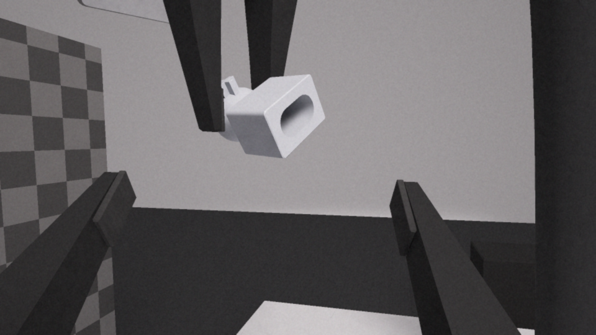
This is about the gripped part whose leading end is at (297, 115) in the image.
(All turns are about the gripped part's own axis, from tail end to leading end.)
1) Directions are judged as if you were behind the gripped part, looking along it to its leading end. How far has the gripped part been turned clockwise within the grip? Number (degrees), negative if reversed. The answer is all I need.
30
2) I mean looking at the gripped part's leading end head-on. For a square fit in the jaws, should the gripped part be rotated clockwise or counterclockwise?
Clockwise
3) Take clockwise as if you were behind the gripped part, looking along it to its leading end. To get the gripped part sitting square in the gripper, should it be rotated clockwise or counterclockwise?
Counterclockwise
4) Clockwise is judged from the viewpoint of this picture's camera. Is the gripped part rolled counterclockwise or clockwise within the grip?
Counterclockwise
